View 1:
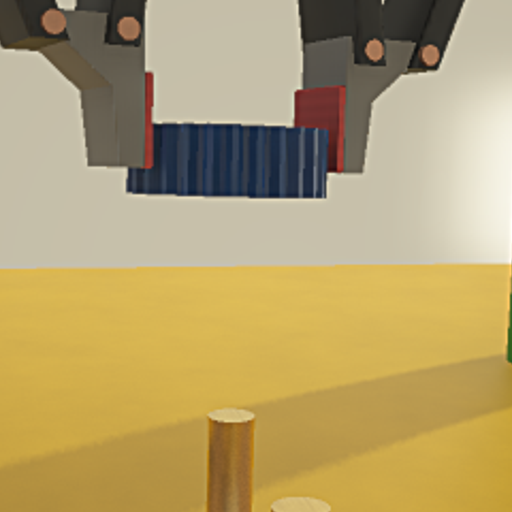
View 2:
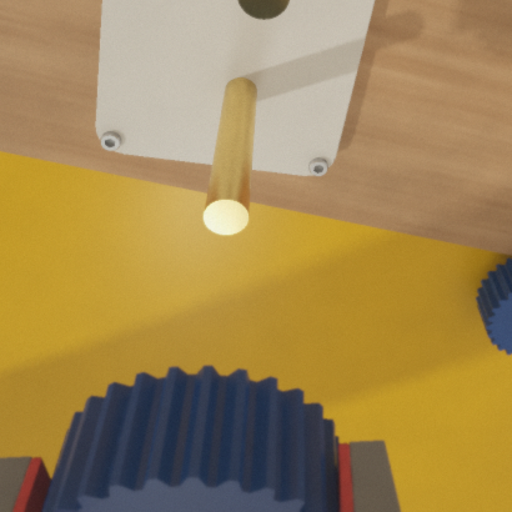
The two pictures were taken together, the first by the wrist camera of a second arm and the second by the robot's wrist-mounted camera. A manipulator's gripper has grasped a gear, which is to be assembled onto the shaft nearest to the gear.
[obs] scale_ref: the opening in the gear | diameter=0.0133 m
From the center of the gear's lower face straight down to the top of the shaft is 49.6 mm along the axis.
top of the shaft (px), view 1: (231, 415)
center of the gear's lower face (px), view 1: (226, 195)
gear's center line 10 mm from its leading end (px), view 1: (227, 150)
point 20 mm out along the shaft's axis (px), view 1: (233, 329)
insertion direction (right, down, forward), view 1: [-0.03, 0.98, 0.18]
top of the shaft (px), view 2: (226, 217)
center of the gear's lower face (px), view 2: (205, 448)
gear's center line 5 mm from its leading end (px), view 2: (200, 482)
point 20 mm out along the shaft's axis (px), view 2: (218, 284)
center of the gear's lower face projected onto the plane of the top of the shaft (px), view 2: (228, 234)
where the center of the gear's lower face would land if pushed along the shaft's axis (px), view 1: (221, 409)
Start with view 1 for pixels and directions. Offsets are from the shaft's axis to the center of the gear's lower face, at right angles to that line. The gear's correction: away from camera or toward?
Toward the camera.
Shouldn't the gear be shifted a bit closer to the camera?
Yes
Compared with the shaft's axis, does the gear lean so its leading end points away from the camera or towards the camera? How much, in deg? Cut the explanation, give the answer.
4 degrees towards
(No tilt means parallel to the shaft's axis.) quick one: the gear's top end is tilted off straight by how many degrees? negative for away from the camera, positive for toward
-4°
